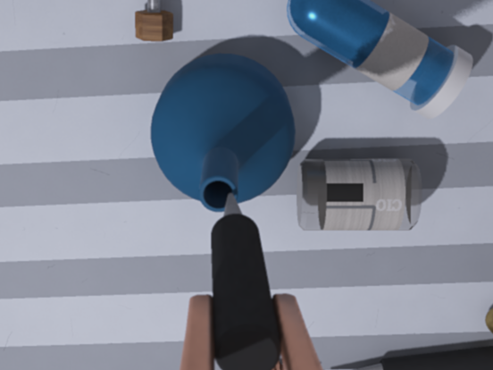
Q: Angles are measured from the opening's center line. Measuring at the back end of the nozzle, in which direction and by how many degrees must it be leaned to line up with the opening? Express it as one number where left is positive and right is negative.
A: +3.0°

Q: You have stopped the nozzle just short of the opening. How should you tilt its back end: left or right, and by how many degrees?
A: Left, 3.0°

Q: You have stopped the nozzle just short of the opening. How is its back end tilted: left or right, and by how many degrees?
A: Right, 3.0°

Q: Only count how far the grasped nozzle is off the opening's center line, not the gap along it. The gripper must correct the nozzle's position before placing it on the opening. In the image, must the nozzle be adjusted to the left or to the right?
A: To the left
